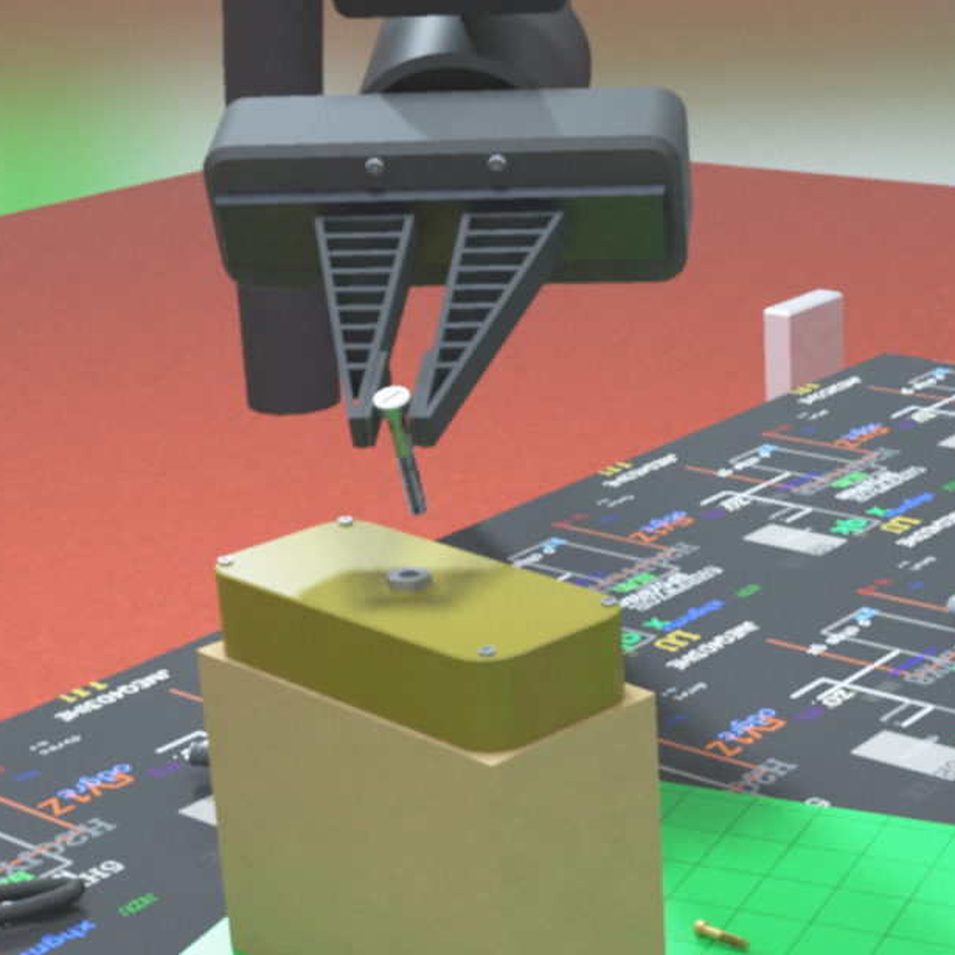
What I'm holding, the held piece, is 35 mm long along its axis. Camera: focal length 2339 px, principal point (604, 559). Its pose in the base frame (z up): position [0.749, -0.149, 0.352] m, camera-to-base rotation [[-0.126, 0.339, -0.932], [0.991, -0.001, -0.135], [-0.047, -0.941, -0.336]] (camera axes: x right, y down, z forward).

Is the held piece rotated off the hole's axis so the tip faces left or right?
Right
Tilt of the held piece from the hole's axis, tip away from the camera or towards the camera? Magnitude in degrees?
17° away
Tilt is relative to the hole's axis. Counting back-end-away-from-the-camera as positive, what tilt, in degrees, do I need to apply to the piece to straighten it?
17 degrees
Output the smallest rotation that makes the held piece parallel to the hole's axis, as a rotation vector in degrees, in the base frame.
[-4, -18, 0]
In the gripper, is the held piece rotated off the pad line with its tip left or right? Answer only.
Right
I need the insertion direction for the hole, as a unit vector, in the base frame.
[0.00, 0.00, -1.00]
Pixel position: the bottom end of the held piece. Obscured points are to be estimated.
(418, 510)
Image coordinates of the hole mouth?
(409, 573)
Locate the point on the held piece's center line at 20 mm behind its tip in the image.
(403, 447)
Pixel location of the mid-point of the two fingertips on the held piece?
(391, 432)
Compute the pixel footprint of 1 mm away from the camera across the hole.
1.3
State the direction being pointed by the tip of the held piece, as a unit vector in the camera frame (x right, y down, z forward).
[0.15, 0.79, 0.60]
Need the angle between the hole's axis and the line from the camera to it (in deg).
70
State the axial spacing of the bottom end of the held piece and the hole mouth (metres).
0.0172
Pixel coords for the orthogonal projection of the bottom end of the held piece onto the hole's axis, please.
(404, 511)
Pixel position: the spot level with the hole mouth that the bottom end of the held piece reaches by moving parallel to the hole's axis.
(423, 573)
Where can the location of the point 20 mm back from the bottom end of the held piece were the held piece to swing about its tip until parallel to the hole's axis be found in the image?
(412, 436)
